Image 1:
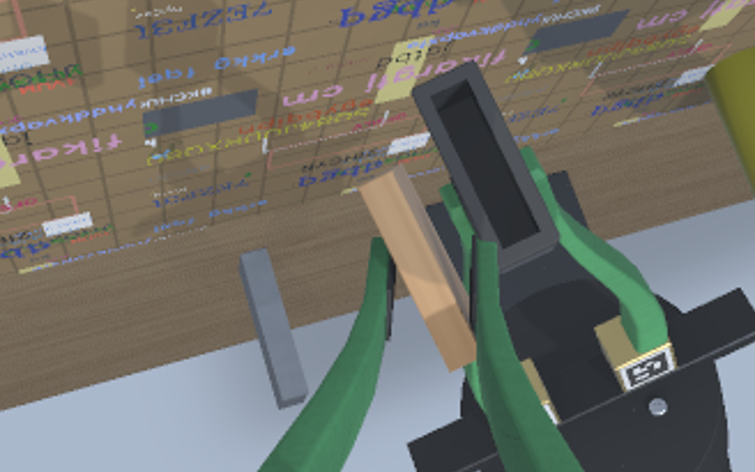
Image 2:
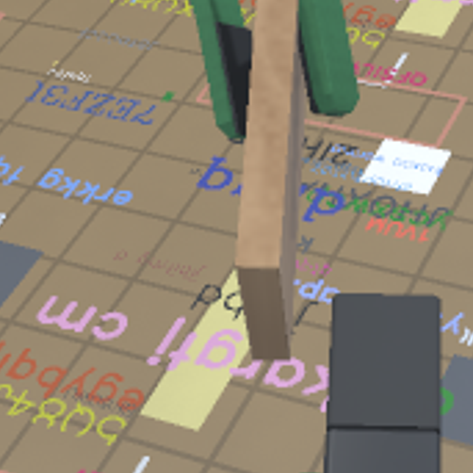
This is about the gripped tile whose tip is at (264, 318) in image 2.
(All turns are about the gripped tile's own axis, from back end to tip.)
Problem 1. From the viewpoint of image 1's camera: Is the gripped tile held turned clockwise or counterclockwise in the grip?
Counterclockwise
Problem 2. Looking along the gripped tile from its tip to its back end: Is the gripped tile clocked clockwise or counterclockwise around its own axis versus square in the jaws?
Clockwise
